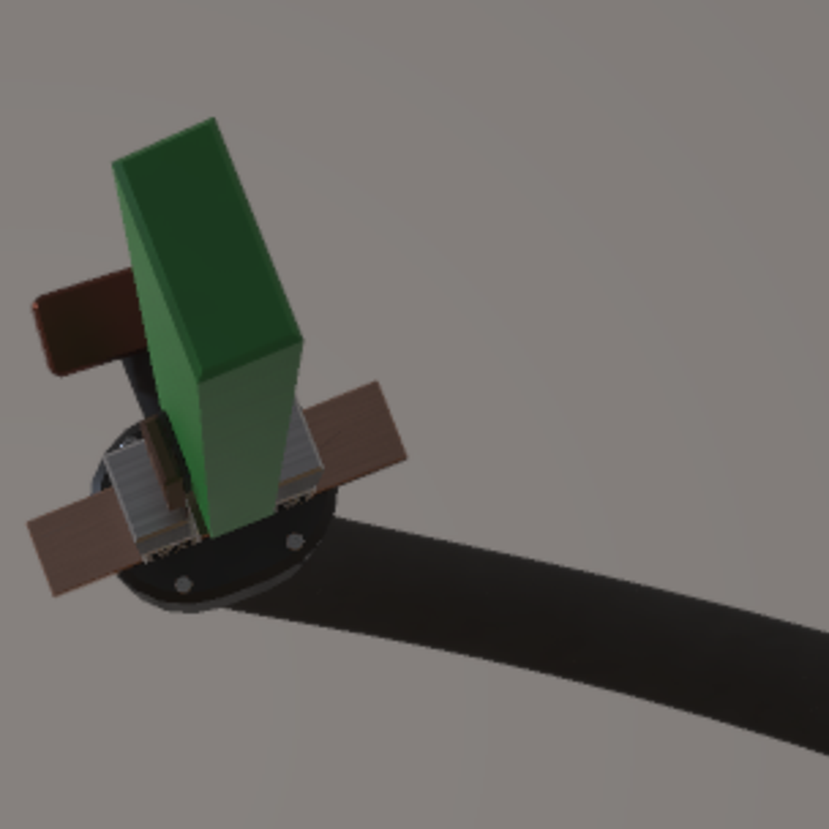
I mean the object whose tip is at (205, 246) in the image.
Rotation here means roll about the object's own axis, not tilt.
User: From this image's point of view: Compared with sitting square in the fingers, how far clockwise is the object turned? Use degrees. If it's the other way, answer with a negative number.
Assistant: 0
